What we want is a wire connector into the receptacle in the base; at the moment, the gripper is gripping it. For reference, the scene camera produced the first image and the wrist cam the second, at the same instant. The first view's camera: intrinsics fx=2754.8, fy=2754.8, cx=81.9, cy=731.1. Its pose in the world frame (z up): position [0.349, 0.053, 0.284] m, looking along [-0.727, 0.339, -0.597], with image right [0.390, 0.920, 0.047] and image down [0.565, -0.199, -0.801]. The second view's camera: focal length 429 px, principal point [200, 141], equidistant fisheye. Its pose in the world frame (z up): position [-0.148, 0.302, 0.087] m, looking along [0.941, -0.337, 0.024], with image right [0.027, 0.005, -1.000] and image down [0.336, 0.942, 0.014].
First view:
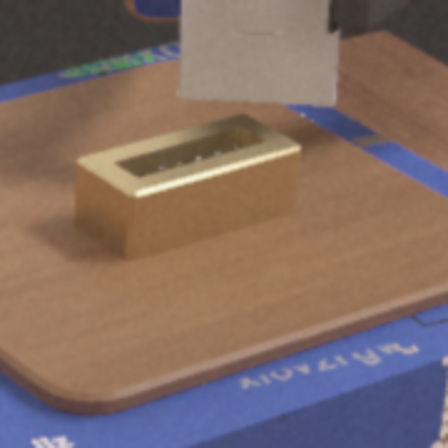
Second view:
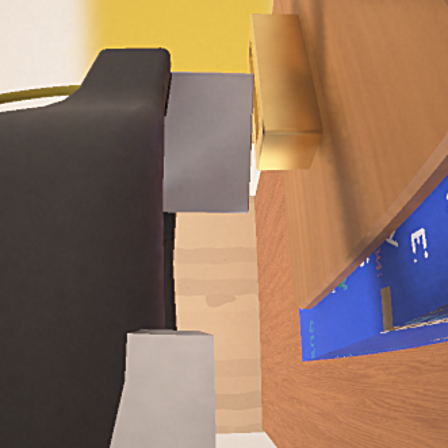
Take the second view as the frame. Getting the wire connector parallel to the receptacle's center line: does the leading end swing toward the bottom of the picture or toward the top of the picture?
up
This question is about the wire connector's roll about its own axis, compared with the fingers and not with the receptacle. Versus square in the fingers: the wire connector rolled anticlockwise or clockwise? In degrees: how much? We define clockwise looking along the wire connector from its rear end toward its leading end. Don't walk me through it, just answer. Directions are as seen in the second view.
anticlockwise, 24°
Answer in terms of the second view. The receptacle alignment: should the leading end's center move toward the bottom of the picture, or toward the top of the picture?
up
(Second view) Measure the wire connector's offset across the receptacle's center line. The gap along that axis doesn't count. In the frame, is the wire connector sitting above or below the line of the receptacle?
Below
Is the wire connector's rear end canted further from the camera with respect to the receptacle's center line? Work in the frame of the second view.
no
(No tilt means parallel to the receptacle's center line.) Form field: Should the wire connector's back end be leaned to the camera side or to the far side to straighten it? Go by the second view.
The back end should be leaned 2° to the far side.
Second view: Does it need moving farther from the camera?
Yes.
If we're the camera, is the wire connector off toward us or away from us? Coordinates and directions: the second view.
toward us
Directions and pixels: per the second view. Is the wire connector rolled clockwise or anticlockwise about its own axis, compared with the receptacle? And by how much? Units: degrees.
clockwise, 41°
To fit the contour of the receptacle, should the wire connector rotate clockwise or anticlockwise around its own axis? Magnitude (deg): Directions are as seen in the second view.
anticlockwise, 41°
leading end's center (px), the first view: [256, 96]
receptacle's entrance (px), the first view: [190, 152]
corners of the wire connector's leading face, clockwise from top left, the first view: [180, 86], [335, 93], [334, 106], [178, 99]
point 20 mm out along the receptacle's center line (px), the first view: [198, 44]
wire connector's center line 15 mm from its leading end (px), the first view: [261, 15]
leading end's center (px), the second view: [249, 142]
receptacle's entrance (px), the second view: [253, 87]
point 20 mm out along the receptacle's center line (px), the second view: [172, 88]
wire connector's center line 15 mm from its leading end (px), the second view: [175, 141]
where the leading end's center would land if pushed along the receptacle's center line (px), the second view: [263, 142]
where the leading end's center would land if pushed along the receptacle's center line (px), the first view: [255, 111]
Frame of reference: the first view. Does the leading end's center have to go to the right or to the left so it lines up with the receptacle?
left
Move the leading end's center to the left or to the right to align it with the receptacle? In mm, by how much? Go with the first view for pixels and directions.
left, 11 mm
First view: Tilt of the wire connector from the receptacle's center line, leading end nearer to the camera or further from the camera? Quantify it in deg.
nearer, 2°
